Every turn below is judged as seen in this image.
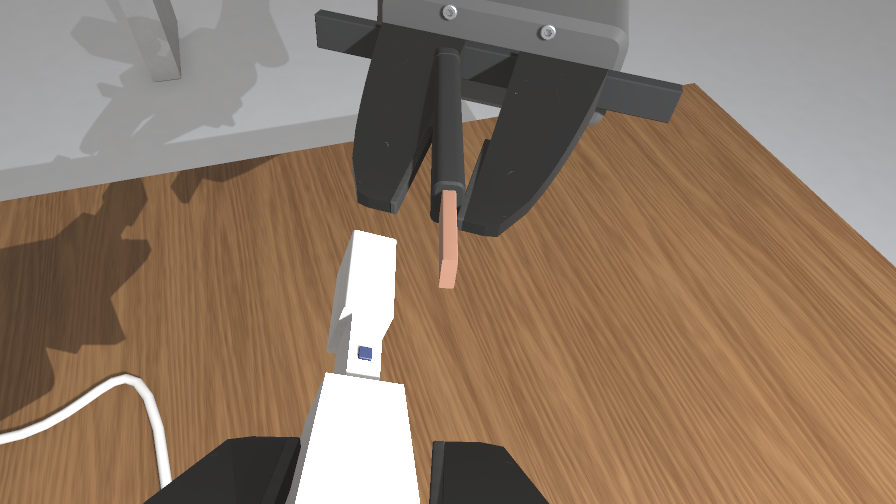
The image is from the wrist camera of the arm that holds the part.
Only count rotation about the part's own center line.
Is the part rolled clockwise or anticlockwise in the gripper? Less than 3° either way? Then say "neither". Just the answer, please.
clockwise
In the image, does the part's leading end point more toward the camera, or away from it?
away
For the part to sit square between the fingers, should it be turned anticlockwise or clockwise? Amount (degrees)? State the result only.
21° anticlockwise
